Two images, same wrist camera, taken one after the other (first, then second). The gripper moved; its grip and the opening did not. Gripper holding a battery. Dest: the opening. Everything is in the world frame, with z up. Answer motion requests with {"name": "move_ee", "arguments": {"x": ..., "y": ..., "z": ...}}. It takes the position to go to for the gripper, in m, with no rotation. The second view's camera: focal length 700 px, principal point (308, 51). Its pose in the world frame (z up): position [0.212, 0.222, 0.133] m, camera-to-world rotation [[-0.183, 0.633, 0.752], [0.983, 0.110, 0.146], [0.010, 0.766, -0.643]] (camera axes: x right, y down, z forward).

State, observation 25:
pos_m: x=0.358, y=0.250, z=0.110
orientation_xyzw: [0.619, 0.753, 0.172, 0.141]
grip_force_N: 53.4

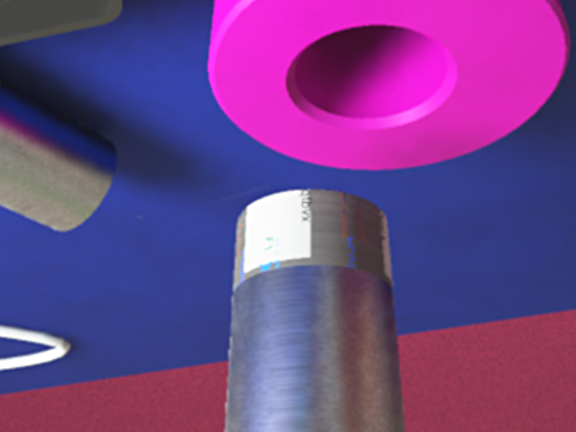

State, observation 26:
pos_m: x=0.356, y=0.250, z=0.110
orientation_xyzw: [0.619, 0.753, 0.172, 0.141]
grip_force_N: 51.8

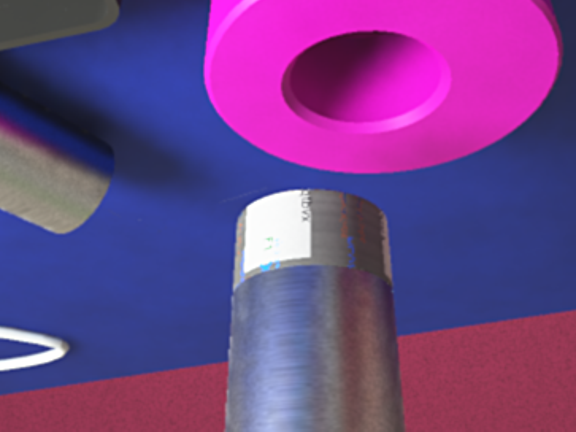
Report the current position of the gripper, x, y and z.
x=0.356, y=0.250, z=0.110
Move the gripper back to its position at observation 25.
{"name": "move_ee", "arguments": {"x": 0.358, "y": 0.250, "z": 0.110}}
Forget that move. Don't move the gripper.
{"name": "move_ee", "arguments": {"x": 0.356, "y": 0.250, "z": 0.110}}
